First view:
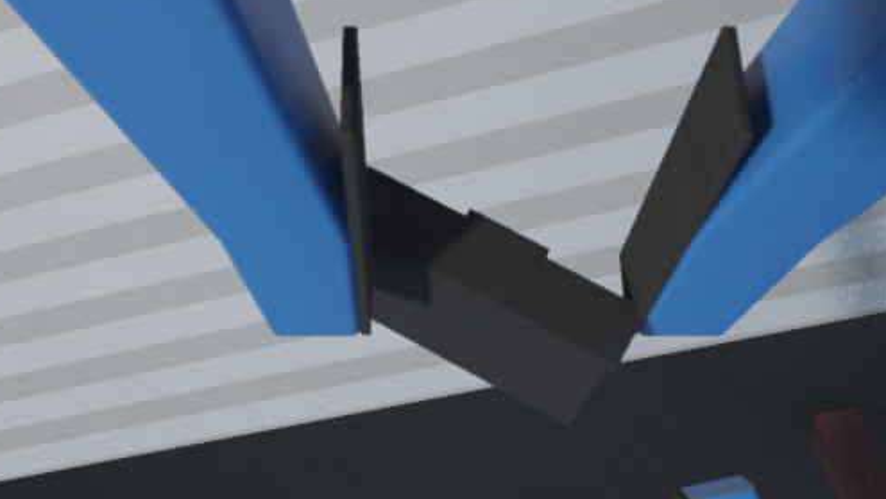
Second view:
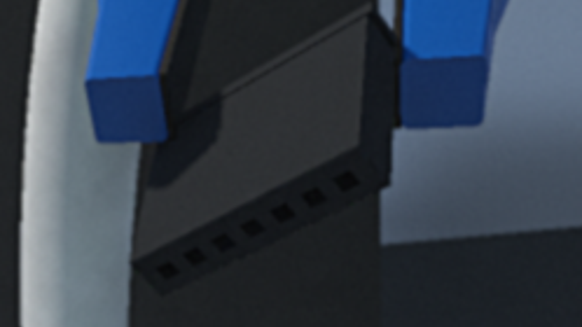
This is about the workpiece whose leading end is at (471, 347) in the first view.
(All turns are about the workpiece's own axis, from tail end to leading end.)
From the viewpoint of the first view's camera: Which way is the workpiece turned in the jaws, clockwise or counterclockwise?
clockwise
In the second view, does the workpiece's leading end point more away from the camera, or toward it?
toward
